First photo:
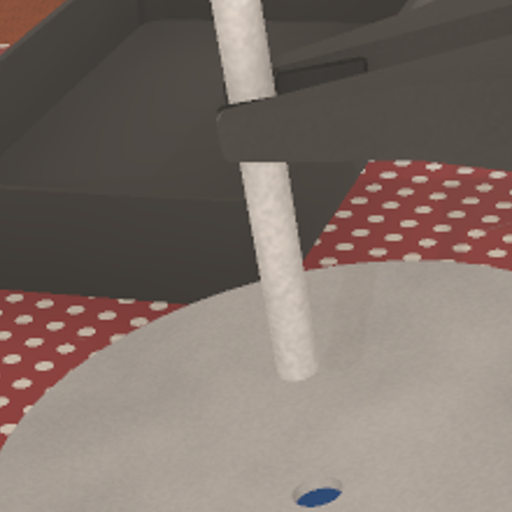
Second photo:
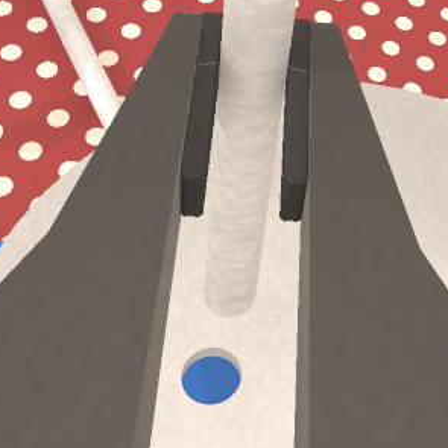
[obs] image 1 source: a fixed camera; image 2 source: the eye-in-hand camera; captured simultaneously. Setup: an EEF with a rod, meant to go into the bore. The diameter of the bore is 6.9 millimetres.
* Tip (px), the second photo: [230, 293]
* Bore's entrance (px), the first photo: [317, 491]
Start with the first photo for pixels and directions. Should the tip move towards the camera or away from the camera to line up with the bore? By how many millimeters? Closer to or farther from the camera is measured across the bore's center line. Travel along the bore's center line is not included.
Towards, 1.3 mm
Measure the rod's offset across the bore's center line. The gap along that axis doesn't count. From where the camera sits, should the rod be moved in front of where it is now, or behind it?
in front
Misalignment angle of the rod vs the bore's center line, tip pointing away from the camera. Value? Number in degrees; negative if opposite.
-0.7
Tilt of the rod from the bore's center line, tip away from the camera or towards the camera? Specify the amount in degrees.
Towards, 0.7 deg
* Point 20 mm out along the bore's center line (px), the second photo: [216, 274]
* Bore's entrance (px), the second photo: [211, 375]
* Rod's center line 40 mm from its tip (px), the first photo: [244, 52]
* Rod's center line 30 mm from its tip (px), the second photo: [250, 95]
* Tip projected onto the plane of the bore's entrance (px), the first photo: [322, 484]
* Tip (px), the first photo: [298, 370]
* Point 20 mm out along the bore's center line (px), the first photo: [289, 361]
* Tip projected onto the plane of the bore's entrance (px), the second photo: [224, 381]
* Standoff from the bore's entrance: 17.7 mm
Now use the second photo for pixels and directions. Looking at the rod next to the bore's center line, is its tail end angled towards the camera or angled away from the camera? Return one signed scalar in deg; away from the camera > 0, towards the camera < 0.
-2.1
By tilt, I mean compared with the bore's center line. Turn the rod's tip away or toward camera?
toward
